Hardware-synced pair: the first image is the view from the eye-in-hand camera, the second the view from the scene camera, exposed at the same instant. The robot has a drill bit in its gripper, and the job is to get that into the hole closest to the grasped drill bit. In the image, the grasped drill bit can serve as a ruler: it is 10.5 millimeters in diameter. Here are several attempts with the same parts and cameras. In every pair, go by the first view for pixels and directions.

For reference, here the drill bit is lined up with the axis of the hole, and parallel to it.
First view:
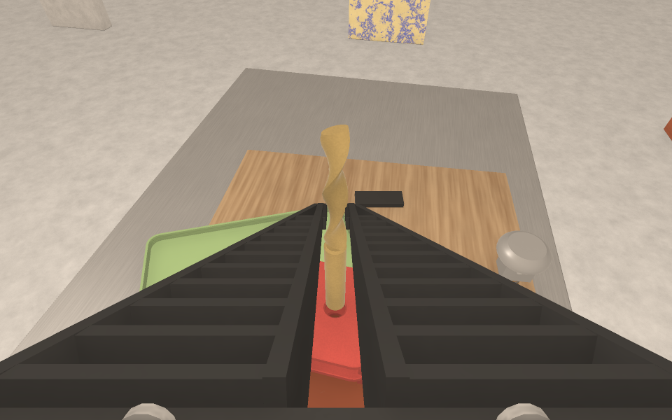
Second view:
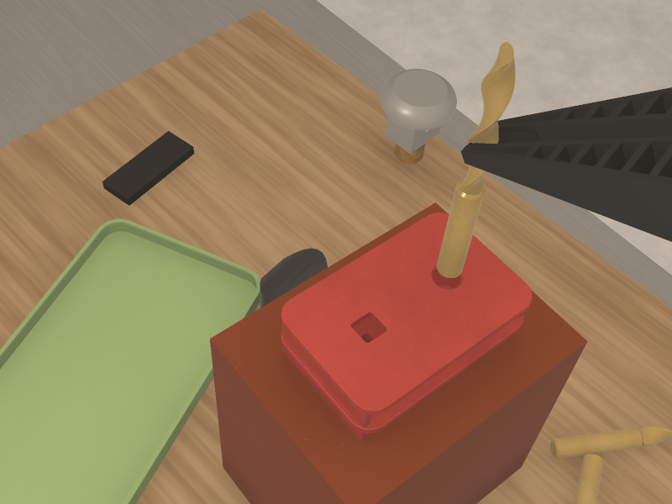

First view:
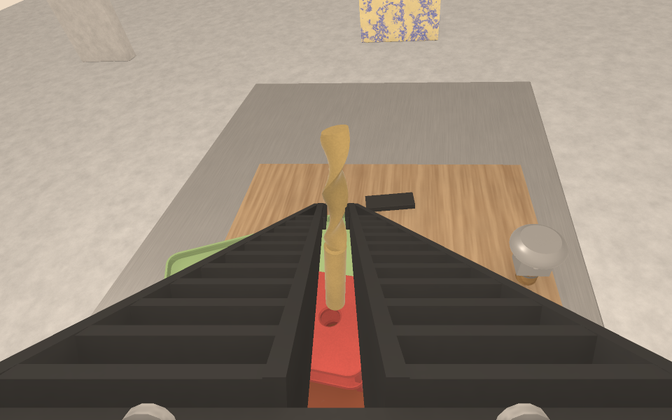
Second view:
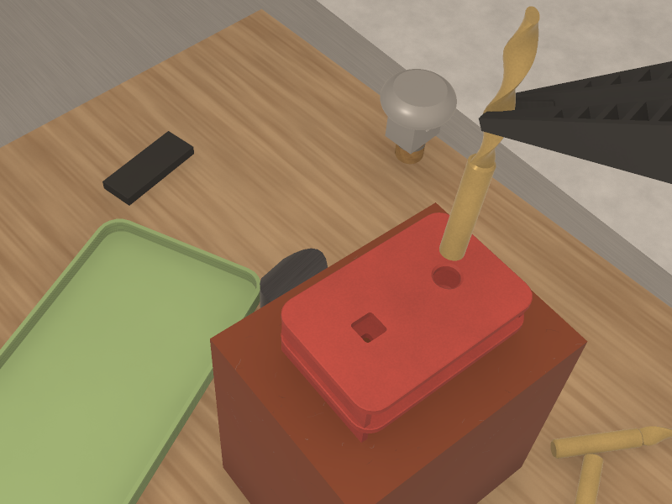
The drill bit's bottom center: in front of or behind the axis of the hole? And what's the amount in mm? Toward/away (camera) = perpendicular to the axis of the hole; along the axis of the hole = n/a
Behind, 2 mm
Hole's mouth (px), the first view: [330, 316]
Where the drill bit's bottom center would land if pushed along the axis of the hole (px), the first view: [337, 311]
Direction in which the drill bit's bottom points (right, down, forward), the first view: [0.00, 0.70, 0.71]
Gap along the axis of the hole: 9 mm

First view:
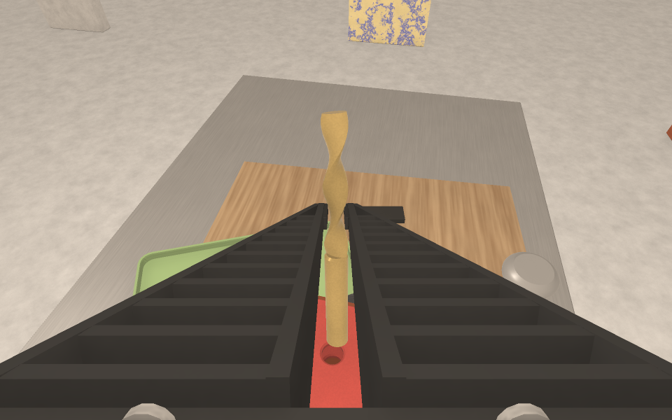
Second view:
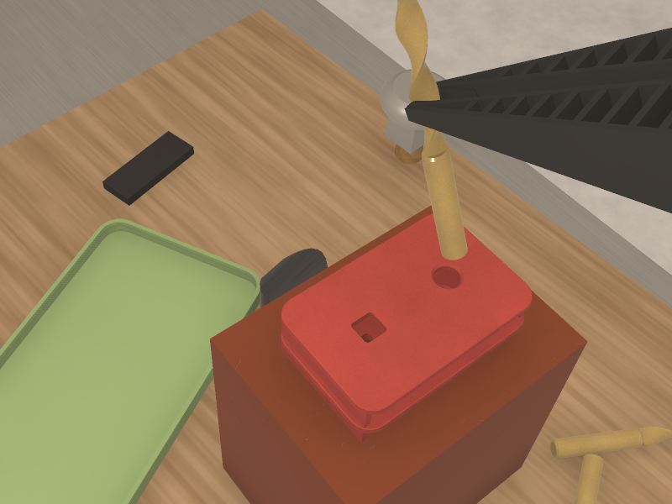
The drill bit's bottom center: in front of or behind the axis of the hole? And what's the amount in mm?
0 mm
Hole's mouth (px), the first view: [332, 352]
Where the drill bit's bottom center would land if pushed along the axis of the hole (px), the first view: [337, 352]
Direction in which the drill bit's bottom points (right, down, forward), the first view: [0.01, 0.91, 0.42]
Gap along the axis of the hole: 13 mm

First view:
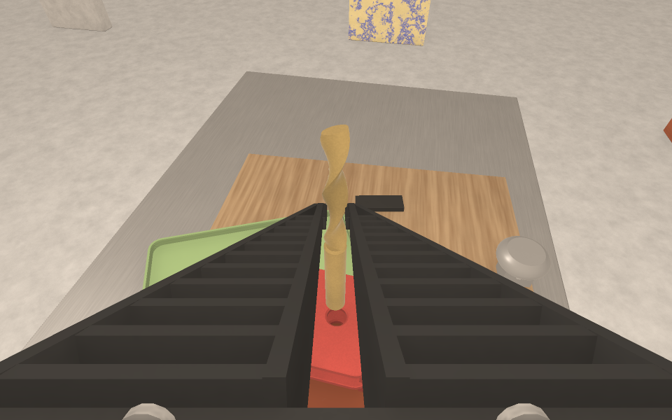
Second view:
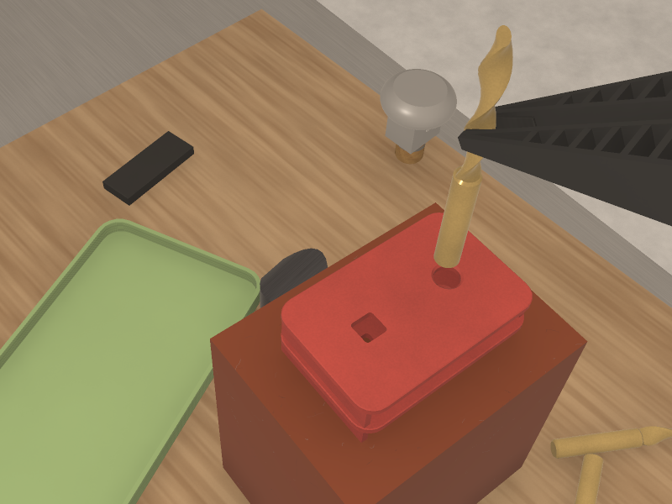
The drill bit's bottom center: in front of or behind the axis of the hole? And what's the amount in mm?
Behind, 2 mm
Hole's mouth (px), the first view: [336, 315]
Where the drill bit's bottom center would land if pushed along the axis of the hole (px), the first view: [335, 312]
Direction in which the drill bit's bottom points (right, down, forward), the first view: [0.00, 0.70, 0.71]
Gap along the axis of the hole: 11 mm
